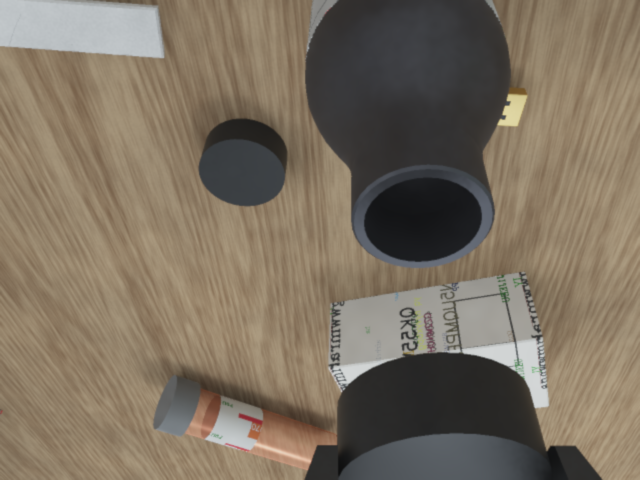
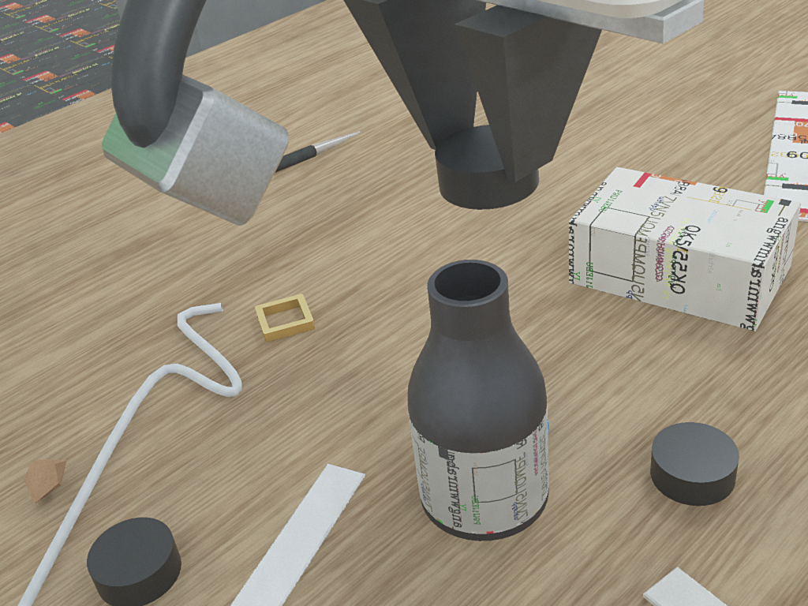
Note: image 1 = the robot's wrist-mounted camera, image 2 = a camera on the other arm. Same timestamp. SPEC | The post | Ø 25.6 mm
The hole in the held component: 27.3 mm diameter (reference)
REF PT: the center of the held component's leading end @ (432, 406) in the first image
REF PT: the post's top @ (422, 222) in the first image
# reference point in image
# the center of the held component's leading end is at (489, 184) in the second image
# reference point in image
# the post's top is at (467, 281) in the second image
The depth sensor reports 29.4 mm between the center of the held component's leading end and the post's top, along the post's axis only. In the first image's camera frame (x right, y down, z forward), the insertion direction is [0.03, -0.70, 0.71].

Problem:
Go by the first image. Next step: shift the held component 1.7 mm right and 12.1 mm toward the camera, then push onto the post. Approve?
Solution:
Yes. It's already straight, so go ahead.

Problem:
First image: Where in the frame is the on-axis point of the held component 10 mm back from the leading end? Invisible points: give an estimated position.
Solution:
(440, 468)

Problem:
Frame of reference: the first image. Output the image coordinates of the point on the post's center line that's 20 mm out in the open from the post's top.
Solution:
(432, 311)

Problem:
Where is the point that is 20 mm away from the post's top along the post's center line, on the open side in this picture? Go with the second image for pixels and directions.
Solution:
(463, 227)

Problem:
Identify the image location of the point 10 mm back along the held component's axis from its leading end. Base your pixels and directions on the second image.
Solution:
(486, 154)

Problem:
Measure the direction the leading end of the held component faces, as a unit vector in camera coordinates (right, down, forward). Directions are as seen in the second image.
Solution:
[0.14, 0.80, 0.58]

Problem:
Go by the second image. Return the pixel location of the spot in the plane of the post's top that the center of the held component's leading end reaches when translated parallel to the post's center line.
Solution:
(493, 264)

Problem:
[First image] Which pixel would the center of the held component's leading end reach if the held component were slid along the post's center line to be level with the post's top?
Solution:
(418, 267)
